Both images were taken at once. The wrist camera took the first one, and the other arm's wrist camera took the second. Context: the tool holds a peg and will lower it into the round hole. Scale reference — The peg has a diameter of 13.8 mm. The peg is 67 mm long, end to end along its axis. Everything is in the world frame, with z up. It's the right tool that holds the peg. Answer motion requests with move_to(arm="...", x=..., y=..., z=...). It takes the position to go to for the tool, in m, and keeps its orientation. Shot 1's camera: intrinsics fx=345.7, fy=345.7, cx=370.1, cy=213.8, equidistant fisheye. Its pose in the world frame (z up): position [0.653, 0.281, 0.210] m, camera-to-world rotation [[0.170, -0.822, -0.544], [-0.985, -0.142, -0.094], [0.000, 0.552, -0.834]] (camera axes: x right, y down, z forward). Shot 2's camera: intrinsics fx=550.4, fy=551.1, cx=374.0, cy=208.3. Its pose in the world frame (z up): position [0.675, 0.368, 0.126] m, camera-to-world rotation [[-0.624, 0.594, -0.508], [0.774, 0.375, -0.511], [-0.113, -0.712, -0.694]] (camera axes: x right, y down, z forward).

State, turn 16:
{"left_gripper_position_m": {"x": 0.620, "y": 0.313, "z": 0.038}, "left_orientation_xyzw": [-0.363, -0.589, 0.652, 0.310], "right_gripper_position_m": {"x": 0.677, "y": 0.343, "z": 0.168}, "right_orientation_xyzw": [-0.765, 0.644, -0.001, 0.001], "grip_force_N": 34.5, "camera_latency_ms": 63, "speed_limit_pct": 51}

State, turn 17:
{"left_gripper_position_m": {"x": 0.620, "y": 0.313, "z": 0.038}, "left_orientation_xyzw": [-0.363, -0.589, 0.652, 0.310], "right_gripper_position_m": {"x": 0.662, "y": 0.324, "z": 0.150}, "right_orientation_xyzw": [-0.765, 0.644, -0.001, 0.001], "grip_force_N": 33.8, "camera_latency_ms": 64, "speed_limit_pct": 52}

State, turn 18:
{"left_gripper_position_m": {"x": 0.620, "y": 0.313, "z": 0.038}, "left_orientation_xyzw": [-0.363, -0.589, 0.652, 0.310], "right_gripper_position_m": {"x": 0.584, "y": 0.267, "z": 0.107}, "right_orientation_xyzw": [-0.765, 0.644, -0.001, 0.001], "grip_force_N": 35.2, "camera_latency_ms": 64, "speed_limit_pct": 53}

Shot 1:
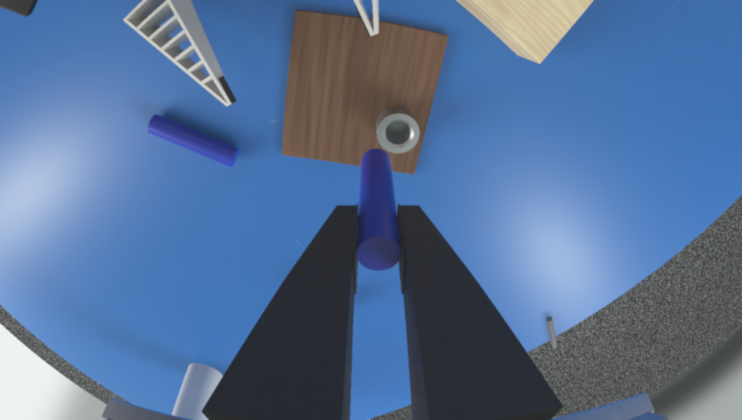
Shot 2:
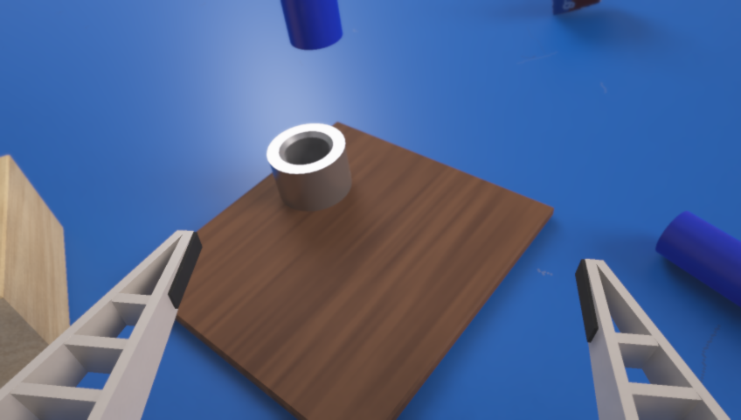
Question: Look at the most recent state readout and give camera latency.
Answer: 64 ms
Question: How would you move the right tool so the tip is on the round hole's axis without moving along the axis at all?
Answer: move_to(arm="right", x=0.586, y=0.254, z=0.107)
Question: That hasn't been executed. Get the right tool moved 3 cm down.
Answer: move_to(arm="right", x=0.584, y=0.267, z=0.077)
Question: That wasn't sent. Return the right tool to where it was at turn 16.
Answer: move_to(arm="right", x=0.677, y=0.343, z=0.168)
